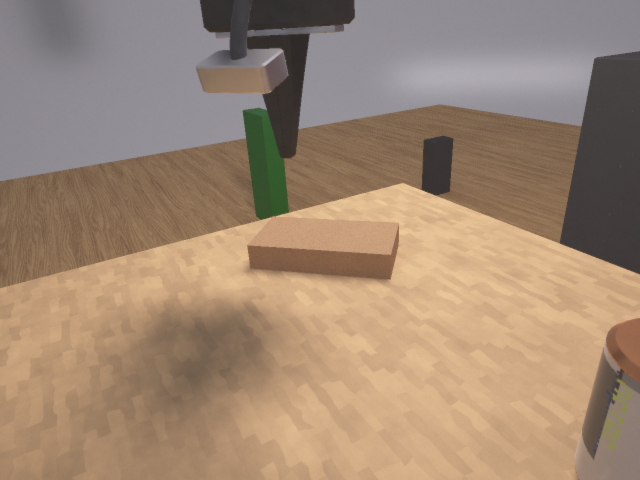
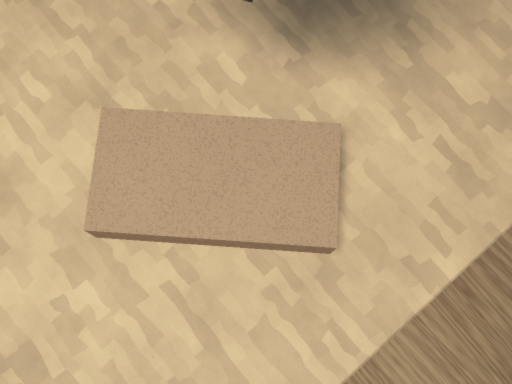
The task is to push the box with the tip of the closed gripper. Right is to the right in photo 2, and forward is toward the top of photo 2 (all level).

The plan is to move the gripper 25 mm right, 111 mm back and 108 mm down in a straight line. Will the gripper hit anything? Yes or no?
No
